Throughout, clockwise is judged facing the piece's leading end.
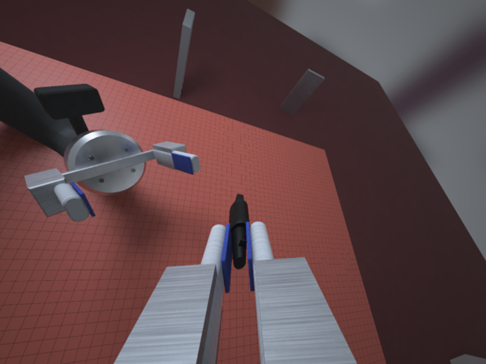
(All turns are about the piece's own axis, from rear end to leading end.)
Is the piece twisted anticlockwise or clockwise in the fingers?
anticlockwise
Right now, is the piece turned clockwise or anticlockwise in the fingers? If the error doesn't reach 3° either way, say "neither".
anticlockwise
